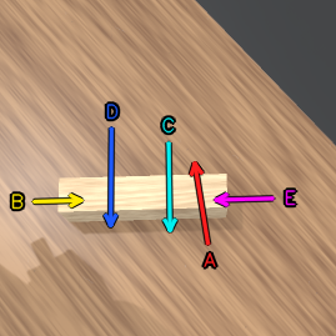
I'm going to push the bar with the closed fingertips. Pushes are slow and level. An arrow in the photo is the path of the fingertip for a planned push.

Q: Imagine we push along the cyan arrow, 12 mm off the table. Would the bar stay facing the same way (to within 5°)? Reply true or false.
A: false
